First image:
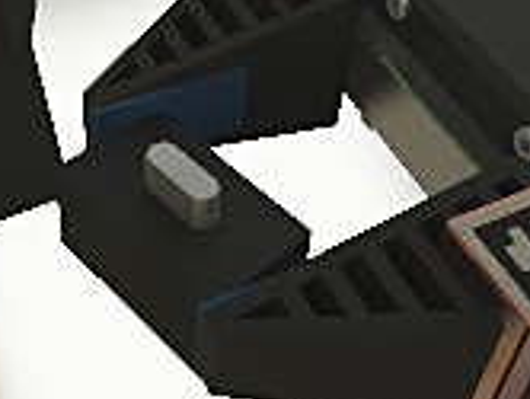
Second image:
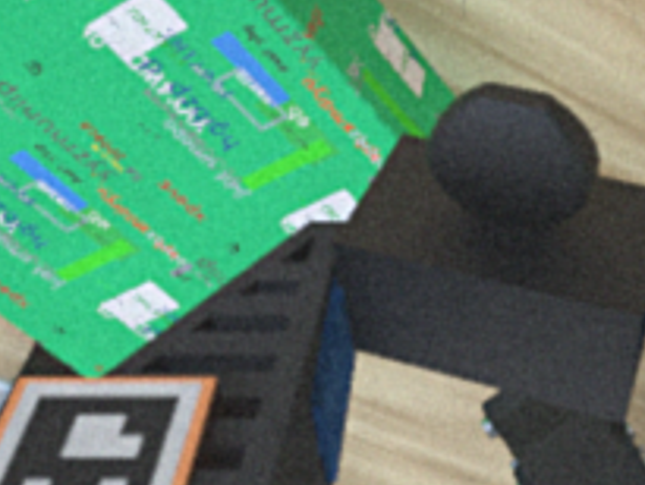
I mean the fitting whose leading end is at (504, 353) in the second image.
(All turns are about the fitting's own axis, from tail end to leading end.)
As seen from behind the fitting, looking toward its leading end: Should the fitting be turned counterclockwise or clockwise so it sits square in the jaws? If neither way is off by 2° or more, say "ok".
counterclockwise

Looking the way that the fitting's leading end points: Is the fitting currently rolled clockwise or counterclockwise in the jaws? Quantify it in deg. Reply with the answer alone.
clockwise, 17°

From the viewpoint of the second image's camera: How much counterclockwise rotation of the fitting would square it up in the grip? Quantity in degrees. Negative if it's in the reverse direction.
17

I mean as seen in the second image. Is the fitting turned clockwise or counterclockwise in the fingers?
clockwise
